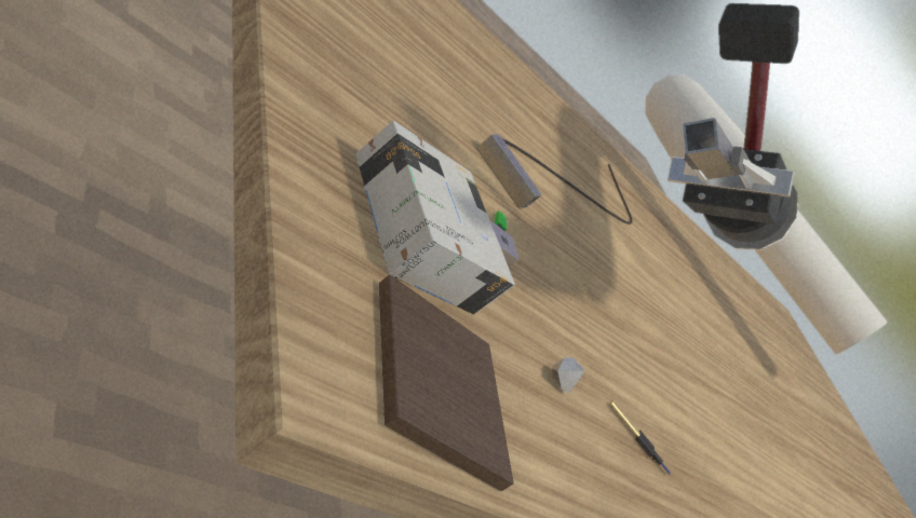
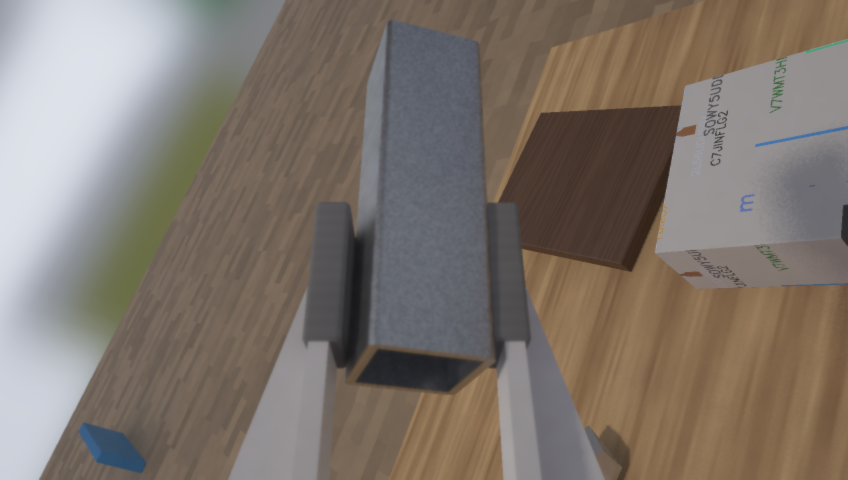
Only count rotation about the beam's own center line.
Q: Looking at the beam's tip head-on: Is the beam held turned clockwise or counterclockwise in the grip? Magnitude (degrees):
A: counterclockwise, 17°

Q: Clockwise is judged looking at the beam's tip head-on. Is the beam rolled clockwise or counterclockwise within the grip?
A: counterclockwise

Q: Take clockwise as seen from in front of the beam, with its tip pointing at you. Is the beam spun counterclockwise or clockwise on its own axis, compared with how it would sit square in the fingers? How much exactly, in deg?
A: counterclockwise, 17°

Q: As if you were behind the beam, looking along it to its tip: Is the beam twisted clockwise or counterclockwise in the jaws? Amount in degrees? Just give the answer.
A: clockwise, 17°
